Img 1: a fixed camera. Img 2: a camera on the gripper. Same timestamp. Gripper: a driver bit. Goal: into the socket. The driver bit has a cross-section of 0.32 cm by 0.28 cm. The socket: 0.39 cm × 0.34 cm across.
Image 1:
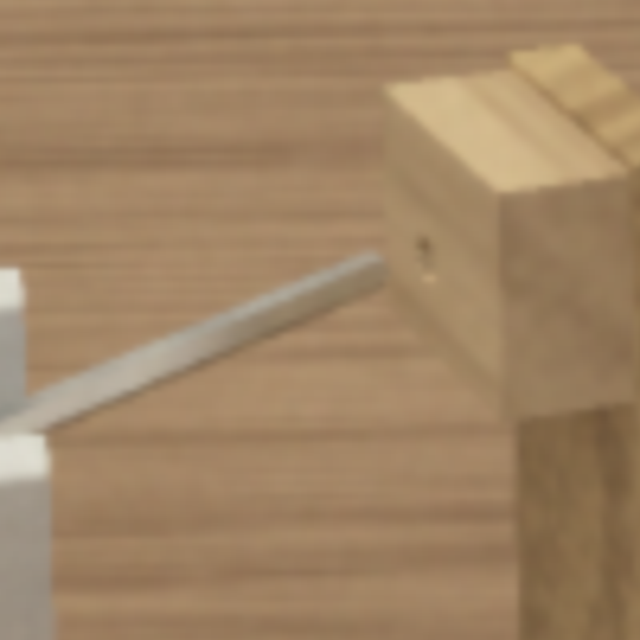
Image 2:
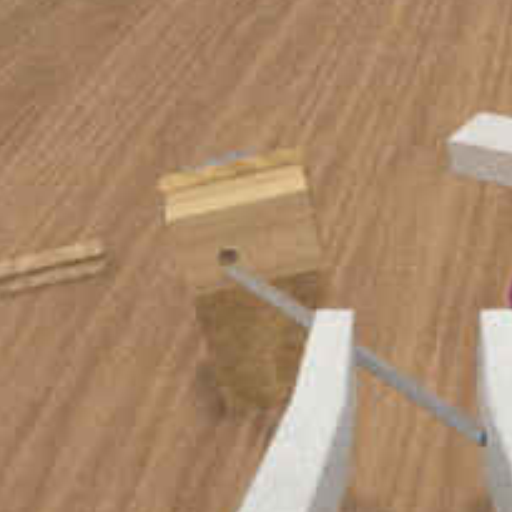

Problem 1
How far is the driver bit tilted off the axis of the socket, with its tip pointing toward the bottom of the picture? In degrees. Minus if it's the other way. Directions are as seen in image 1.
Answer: -10.7
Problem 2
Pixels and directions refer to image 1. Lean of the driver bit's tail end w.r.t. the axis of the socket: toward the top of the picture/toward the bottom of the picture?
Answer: down
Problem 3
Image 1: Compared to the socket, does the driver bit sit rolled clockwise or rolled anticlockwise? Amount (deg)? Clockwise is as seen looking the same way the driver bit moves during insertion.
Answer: Can't tell exactly from this view: probably between 28.0 degrees clockwise and 9.0 degrees anticlockwise. A closer look or another angle would help.
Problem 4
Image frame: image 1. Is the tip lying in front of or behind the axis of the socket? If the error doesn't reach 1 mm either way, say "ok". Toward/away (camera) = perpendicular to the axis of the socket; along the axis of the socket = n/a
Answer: ok
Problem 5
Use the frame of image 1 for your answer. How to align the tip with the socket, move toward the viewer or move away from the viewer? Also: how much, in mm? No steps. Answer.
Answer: away, 1 mm
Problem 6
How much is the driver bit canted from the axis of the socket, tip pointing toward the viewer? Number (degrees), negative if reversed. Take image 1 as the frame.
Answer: -28.1
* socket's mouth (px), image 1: (425, 258)
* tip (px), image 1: (377, 270)
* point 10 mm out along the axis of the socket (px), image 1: (301, 276)
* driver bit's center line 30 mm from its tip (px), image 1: (106, 386)
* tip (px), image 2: (233, 268)
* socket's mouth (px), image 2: (228, 257)
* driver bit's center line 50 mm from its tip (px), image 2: (407, 386)
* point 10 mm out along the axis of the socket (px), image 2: (231, 286)
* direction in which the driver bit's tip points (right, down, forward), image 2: [-0.67, -0.43, 0.61]
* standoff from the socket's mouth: 4 mm
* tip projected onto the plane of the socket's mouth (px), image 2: (231, 257)
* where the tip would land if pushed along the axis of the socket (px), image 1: (428, 262)
